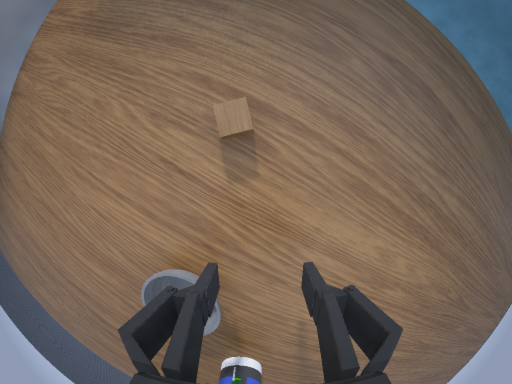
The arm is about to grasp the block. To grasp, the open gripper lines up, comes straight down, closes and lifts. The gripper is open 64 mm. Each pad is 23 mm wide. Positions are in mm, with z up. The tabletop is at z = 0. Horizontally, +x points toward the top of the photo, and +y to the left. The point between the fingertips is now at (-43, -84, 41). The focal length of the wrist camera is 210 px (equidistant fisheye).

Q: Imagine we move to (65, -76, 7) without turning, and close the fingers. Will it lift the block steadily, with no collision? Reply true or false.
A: true

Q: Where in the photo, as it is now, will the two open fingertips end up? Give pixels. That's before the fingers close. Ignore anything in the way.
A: (213, 134) and (290, 133)
